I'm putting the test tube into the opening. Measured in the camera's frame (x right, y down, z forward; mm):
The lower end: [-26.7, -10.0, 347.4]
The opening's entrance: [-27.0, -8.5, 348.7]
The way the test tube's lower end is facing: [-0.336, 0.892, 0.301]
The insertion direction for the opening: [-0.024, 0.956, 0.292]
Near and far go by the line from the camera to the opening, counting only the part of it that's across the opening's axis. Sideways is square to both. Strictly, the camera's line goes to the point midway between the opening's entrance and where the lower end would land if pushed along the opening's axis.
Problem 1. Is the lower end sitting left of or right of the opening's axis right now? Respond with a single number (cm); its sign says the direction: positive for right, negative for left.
0.02
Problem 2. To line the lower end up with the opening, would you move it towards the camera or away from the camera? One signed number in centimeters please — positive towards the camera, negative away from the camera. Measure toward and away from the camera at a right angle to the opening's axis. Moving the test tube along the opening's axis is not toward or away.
-0.09
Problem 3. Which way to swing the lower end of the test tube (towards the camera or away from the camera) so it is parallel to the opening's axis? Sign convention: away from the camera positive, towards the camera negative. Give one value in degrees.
-3
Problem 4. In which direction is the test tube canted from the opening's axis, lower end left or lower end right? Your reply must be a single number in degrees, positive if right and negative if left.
-18
